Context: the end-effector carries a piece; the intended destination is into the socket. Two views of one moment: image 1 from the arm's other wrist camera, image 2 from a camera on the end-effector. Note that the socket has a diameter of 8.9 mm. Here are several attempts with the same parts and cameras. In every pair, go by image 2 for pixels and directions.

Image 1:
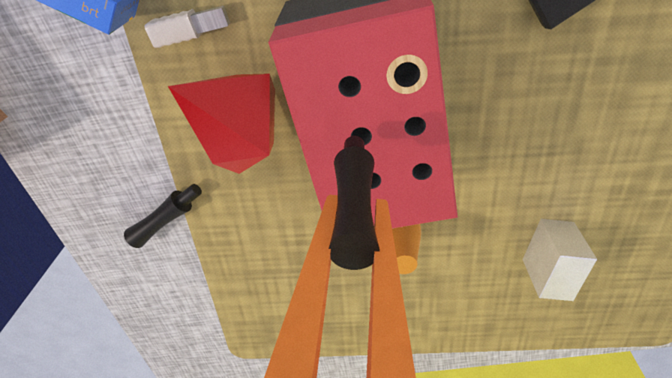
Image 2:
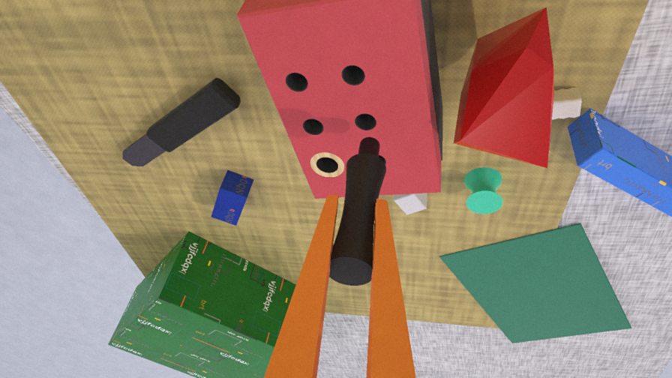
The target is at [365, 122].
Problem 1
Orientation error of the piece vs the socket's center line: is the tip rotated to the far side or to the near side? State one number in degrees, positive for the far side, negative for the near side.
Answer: 2
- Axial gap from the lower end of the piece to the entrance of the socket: 11 mm

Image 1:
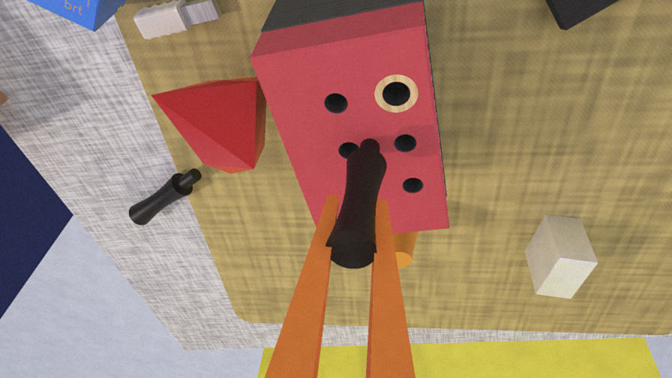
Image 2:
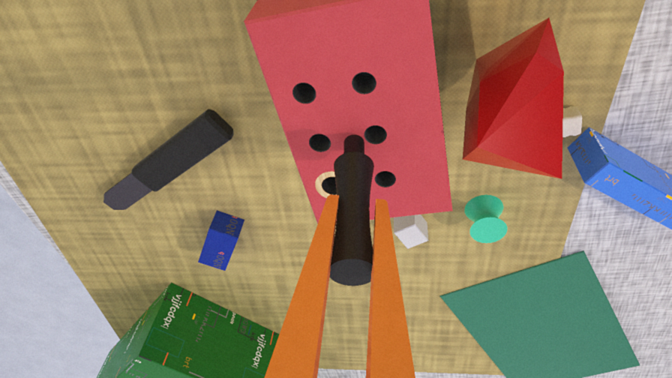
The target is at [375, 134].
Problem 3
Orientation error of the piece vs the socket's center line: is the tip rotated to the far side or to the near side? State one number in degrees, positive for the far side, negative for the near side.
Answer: -7
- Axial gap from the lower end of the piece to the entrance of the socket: 1 mm

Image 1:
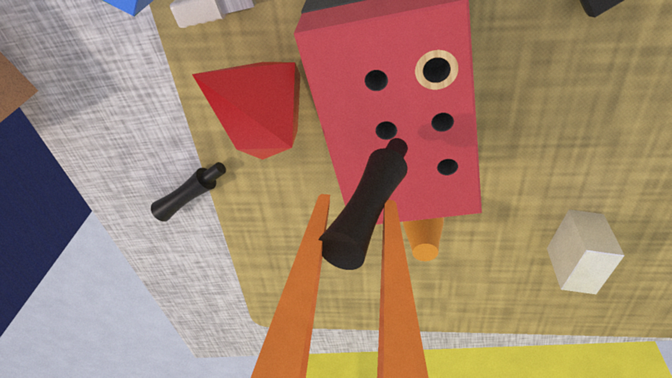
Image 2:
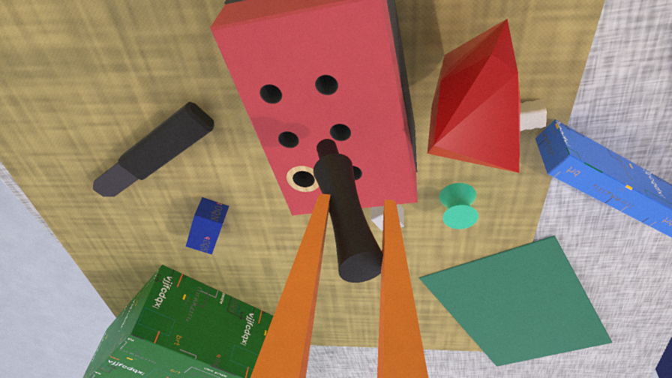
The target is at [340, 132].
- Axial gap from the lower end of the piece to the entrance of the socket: 11 mm

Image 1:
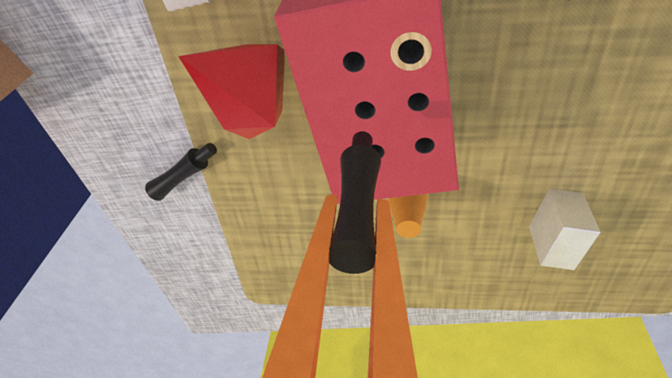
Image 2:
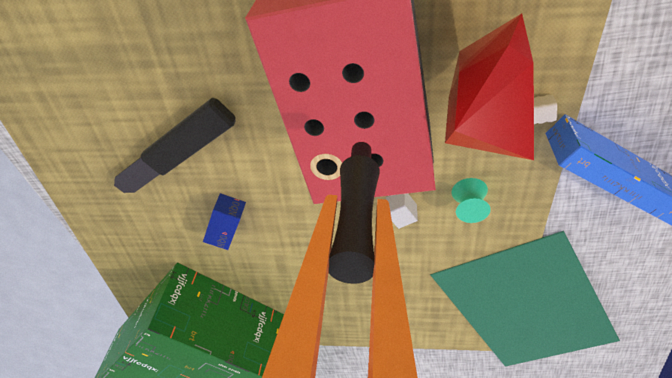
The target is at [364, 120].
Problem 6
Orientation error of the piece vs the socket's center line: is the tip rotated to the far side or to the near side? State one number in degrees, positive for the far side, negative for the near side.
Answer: 0
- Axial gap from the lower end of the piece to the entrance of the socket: 23 mm

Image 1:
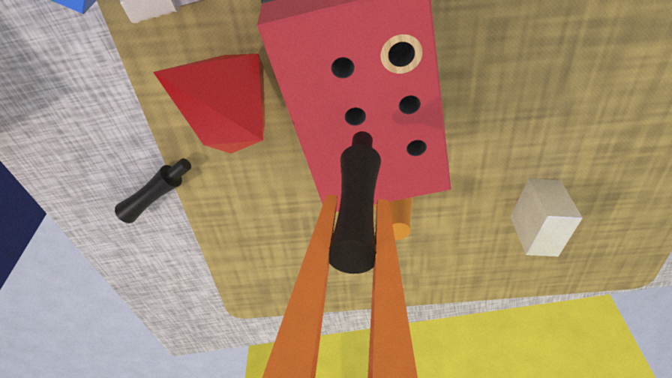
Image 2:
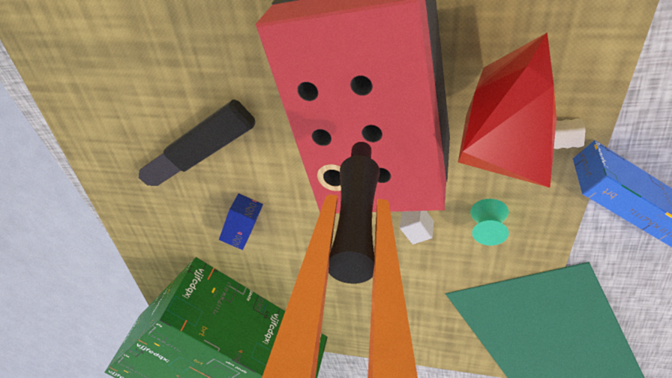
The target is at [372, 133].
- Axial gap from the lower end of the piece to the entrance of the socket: 15 mm
